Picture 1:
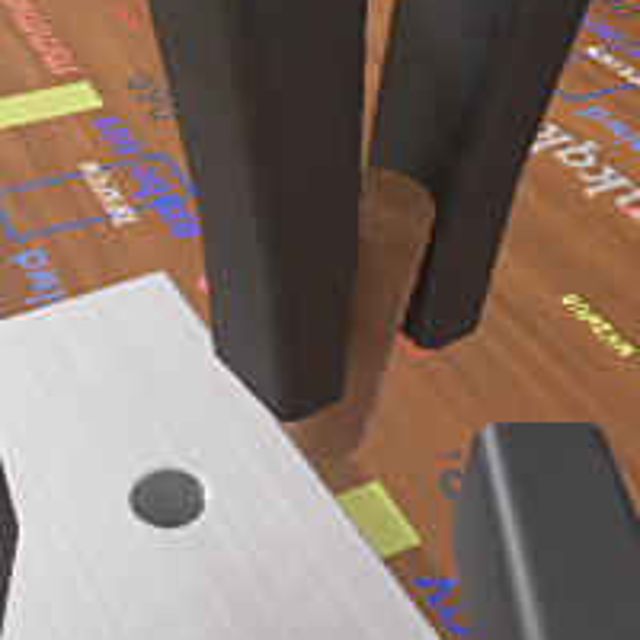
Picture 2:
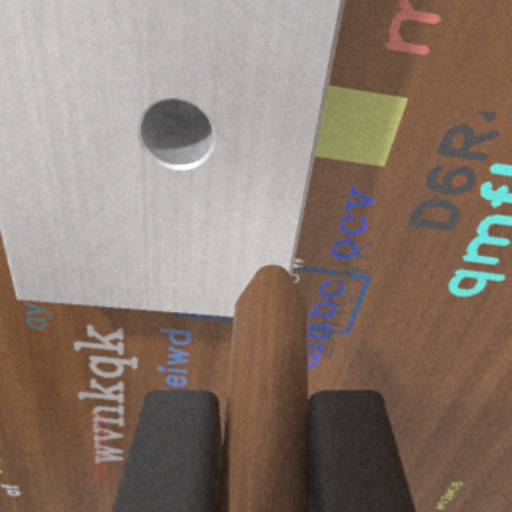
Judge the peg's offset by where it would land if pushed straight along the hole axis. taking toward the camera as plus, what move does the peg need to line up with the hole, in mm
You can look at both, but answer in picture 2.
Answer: +13.5 mm

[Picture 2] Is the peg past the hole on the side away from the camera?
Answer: Yes

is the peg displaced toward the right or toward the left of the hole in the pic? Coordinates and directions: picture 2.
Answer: toward the right

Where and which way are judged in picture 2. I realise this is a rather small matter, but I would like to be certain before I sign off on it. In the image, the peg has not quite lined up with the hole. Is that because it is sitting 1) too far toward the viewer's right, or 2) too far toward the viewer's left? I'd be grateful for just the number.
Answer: 1

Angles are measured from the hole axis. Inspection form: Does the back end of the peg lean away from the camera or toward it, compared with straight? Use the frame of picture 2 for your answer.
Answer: The back end leans 10° away from the camera.

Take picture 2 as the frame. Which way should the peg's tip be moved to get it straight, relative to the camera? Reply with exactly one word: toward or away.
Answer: away
